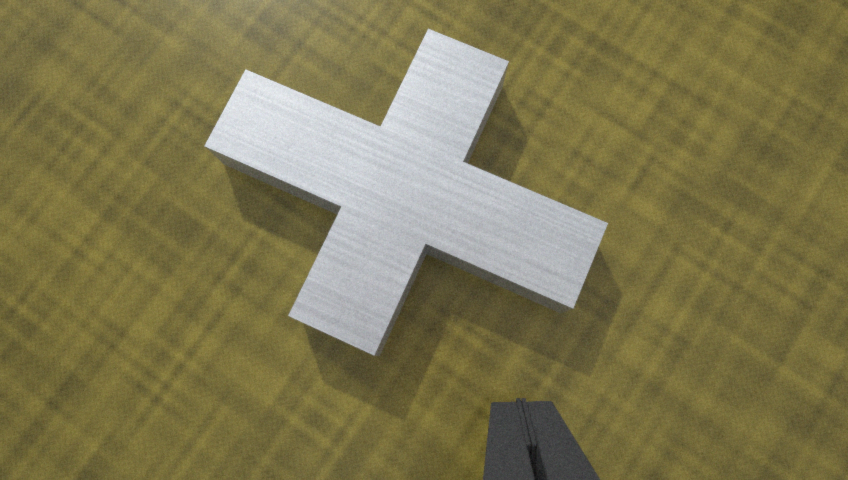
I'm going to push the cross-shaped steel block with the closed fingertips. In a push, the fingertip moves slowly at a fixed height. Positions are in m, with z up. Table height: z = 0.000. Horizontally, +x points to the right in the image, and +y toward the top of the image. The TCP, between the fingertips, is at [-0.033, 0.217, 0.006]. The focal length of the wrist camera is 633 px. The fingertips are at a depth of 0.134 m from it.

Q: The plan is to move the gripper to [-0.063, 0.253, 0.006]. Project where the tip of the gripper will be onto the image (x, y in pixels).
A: [378, 254]

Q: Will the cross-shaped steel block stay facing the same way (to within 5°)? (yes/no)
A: no

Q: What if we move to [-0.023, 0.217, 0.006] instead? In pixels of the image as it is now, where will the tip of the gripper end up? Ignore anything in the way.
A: [566, 422]

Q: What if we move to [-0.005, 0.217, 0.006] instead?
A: [650, 423]
